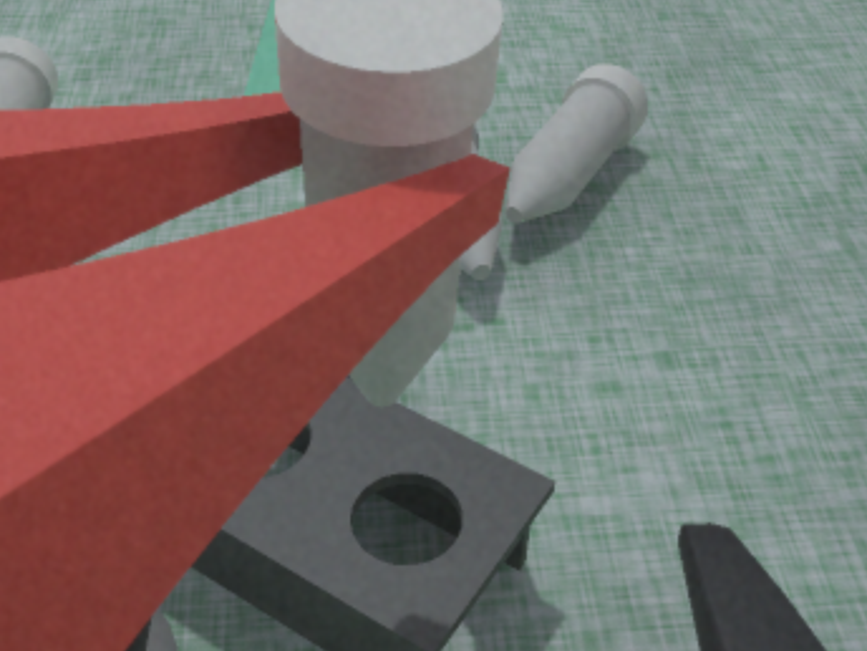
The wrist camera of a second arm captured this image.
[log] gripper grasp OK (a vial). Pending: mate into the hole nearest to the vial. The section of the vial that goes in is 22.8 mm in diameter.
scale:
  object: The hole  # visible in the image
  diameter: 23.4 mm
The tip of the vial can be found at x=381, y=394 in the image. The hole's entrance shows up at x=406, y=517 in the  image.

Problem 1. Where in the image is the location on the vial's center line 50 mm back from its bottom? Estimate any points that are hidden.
x=386, y=158

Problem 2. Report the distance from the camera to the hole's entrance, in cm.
21.6 cm

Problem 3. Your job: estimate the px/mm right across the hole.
4.8

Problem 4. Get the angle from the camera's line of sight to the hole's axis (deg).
35°

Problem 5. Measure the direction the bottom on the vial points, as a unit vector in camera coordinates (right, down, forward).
[-0.04, 0.65, 0.76]

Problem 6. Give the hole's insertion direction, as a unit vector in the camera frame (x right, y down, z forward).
[0.00, 0.67, 0.74]

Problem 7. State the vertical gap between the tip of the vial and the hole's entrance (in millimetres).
43.7 mm

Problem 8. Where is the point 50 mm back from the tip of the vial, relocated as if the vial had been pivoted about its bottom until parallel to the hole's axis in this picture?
x=370, y=150

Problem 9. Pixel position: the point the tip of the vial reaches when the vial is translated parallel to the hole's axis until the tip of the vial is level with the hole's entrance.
x=388, y=537

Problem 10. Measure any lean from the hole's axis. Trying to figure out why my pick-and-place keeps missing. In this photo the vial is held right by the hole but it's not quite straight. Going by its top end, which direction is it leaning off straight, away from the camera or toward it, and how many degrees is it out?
Toward the camera, 2°

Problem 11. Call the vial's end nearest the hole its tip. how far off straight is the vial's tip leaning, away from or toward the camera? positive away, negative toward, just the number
+2°

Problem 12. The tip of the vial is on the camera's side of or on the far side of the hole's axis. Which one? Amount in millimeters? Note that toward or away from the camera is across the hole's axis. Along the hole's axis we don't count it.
camera's side, 4.8 mm

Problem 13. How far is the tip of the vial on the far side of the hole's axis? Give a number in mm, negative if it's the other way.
-4.8

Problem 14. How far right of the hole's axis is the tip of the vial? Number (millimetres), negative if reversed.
-3.9

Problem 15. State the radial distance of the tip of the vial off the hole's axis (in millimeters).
6.1 mm
